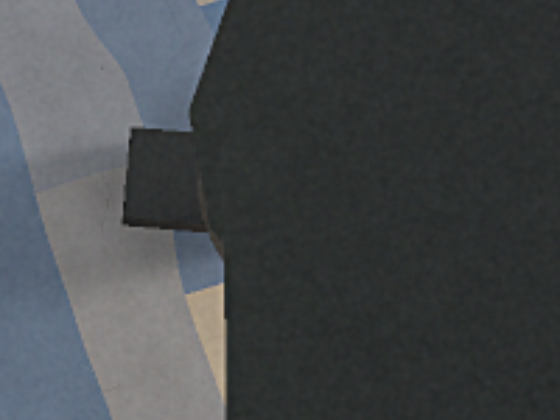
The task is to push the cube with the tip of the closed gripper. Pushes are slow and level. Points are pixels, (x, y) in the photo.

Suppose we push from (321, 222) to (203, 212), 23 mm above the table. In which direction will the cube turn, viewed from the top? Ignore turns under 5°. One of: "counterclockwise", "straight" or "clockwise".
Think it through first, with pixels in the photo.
In the photo, it goes mostly left.
The center of mass is at (169, 181).
The push's line passes below the center of mass.
Pushing left, below the center of mass, turns it clockwise.
Answer: clockwise
